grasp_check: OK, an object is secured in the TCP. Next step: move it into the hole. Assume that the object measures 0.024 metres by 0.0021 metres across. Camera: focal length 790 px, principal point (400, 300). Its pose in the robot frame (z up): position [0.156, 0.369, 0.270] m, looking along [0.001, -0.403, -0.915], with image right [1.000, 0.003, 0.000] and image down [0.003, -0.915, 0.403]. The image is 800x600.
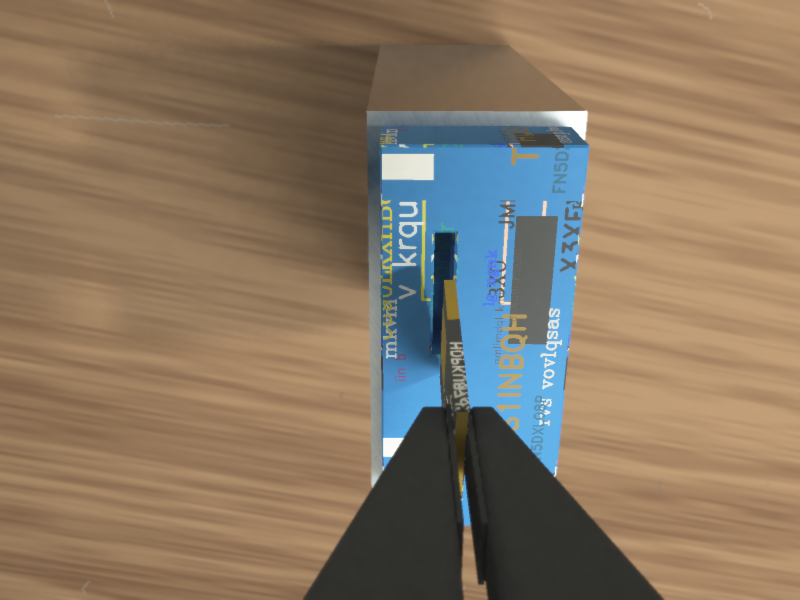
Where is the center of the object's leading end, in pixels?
(447, 330)
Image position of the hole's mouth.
(443, 296)
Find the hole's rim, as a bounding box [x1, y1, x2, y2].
[432, 233, 455, 355]
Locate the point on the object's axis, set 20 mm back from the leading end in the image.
(453, 406)
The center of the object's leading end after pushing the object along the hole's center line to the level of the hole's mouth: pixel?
(445, 319)
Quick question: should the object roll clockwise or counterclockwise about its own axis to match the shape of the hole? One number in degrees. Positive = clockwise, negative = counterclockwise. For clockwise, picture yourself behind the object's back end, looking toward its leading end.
0
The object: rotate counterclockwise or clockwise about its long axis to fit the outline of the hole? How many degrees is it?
0°
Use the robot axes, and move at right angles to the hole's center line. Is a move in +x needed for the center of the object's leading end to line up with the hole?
no
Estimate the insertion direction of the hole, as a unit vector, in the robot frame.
[0.00, 0.00, -1.00]
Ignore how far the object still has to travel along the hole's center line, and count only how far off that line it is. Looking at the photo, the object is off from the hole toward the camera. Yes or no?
No
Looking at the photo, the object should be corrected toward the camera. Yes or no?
Yes
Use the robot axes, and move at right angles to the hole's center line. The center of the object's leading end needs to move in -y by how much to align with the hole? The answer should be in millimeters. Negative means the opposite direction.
-5
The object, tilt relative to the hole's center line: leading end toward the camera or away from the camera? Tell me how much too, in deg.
toward, 14°
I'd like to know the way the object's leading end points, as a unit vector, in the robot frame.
[-0.01, 0.25, -0.97]
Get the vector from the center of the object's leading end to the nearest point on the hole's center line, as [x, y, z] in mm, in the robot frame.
[-0.6, 4.8, 0.0]
